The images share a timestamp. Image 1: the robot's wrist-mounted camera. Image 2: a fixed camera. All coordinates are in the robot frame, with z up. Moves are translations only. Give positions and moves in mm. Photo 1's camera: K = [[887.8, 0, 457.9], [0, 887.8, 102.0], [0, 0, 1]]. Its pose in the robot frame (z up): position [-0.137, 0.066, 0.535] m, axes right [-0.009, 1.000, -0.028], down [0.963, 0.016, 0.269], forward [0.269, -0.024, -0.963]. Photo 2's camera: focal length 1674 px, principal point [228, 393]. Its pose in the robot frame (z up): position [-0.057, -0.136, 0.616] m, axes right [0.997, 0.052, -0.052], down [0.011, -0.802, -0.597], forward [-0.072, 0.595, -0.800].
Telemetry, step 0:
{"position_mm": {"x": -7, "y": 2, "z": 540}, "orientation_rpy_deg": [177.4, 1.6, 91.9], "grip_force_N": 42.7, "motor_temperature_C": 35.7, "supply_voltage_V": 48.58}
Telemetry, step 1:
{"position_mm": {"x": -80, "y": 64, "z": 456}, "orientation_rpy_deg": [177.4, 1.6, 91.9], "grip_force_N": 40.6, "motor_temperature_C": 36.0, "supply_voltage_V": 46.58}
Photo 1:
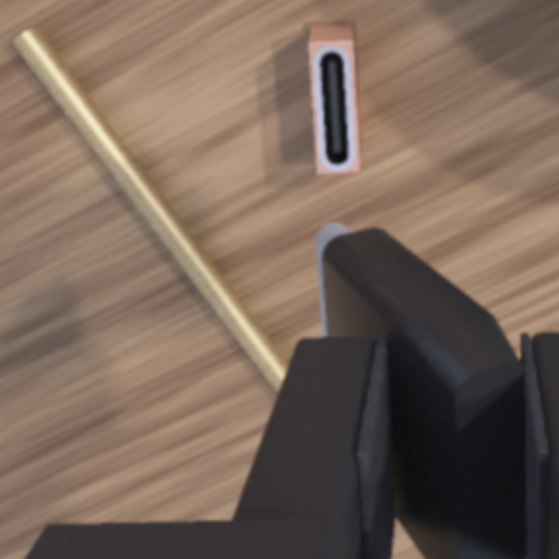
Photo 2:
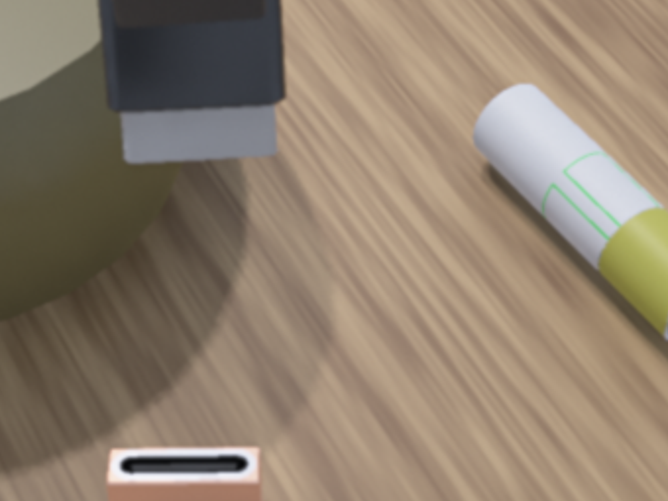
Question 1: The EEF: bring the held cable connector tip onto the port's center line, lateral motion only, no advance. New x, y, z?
{"x": -87, "y": 63, "z": 456}

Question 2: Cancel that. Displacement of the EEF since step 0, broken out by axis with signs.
{"x": -73, "y": 62, "z": -84}

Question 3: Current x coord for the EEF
-80
